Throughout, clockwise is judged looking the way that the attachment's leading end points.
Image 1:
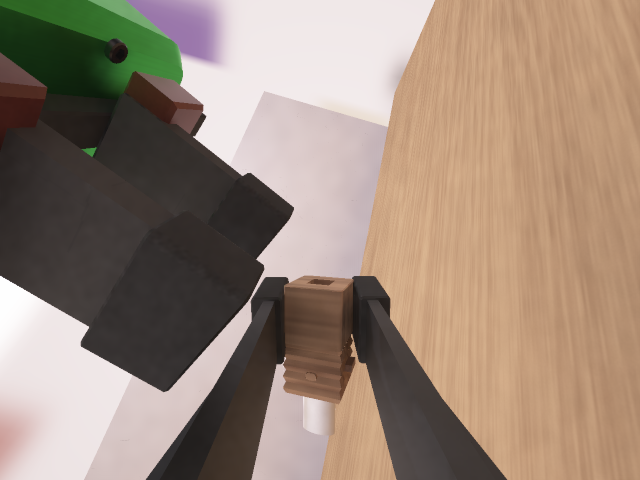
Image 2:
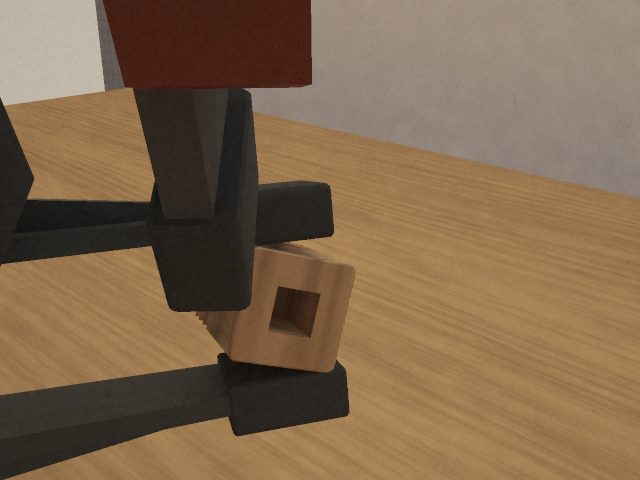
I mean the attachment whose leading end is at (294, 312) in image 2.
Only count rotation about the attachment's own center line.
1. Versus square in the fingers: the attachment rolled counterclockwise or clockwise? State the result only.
counterclockwise
